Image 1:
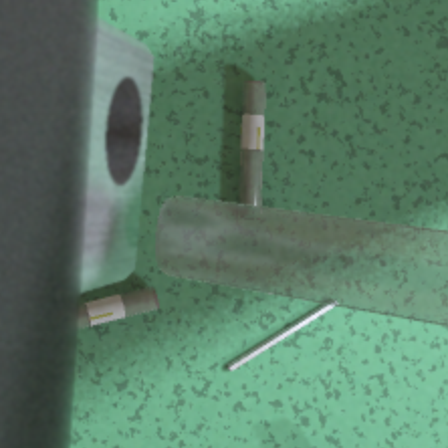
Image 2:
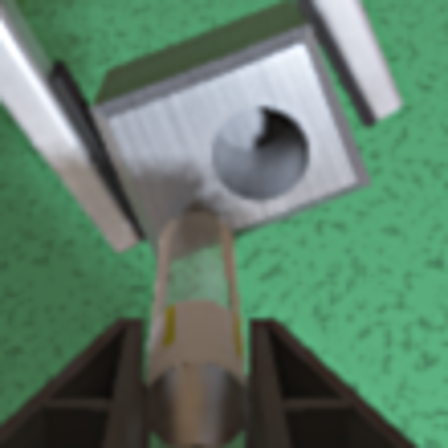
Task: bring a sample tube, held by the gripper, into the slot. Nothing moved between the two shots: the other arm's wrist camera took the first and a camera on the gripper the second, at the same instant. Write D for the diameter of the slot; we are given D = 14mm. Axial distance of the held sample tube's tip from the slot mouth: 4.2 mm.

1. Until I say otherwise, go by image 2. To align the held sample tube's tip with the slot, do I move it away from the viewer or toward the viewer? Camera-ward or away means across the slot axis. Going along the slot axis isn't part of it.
Toward
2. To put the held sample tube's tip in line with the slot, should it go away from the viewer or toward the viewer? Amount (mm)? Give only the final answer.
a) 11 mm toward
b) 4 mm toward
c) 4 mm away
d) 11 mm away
a
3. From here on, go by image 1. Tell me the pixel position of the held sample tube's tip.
(165,234)
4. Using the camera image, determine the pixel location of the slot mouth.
(125,131)
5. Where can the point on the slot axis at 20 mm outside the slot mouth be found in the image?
(290,146)
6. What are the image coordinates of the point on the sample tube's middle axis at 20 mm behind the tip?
(329,259)
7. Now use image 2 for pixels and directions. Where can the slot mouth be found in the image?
(260,154)
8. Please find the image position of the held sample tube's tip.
(196,244)
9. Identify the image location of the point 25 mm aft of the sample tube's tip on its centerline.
(196,313)
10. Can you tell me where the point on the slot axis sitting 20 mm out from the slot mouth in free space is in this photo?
(269,196)
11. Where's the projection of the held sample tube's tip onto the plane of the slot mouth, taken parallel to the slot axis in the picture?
(196,234)
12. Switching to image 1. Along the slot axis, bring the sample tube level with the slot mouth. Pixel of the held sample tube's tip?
(135,229)
